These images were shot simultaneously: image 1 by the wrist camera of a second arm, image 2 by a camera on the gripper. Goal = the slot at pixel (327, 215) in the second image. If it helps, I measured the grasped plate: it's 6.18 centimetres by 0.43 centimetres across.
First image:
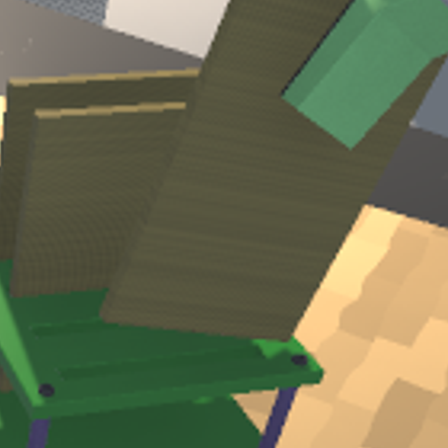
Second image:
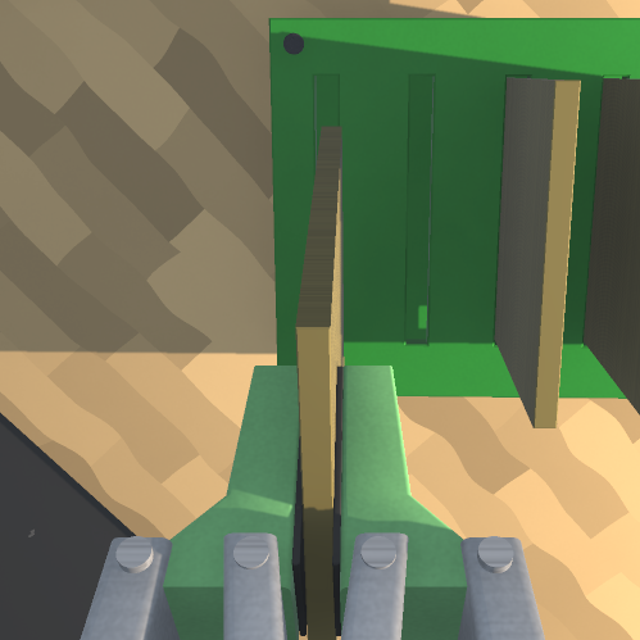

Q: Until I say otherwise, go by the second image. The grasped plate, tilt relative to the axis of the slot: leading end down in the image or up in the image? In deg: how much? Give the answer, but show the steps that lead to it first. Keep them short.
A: Leading end at (333, 260)
50 mm back along its center line: (326, 376)
If it were straight, that would be at (319, 319)
The difference has a component of 59.4 px down in the image
At about 5.46 px/mm, that's 59.4 / 5.46 = 10.9 mm
Its tail end leans asin(10.9 / 50) = 13° that way, so its leading end points up in the image
=> 13° up
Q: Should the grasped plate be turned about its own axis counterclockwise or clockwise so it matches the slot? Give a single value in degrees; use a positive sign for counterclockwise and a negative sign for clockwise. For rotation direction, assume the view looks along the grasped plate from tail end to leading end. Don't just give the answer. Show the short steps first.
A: Across its leading end, its midline runs from (324, 260) to (343, 260)
Matched to the slot, that would run from (324, 260) to (343, 260)
So it's rolled about 0°
=> 0
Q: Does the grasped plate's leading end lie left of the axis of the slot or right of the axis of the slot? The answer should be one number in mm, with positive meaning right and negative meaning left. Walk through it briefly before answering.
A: Leading end at (333, 260), slot at (327, 215)
Gap along the axis ≈ 8.4 mm
Pushed straight in, it lands at (335, 253)
Its miss has a component of 8.0 px right
Scale that way ≈ 4.26 px/mm
Offset = 8.0 / 4.26 = 1.9 mm
=> 1.9
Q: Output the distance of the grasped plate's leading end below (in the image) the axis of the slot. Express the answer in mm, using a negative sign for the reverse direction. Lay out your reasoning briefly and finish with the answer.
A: Leading end at (333, 260), slot at (327, 215)
Gap along the axis ≈ 8.4 mm
Pushed straight in, it lands at (335, 253)
Its miss has a component of 37.5 px down in the image
Scale that way ≈ 4.22 px/mm
Offset = 37.5 / 4.22 = 8.9 mm
=> 8.9
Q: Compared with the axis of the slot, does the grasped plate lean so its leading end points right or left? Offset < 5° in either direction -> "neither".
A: neither
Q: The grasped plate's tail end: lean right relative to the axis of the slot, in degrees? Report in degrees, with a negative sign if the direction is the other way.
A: 1
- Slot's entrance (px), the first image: (163, 361)
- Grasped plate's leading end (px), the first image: (196, 329)
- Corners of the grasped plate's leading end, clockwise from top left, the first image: (98, 314), (281, 335), (288, 342), (104, 322)
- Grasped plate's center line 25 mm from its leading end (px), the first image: (236, 246)
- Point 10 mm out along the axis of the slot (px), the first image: (171, 331)
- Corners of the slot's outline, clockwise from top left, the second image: (314, 75), (337, 75), (338, 344), (317, 343)
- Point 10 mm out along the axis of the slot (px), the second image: (324, 222)
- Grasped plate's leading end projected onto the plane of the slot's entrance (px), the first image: (189, 354)
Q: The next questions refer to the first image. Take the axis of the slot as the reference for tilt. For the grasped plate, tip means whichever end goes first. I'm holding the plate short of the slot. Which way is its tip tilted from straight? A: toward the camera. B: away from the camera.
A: A
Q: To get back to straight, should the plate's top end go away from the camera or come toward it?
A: Toward
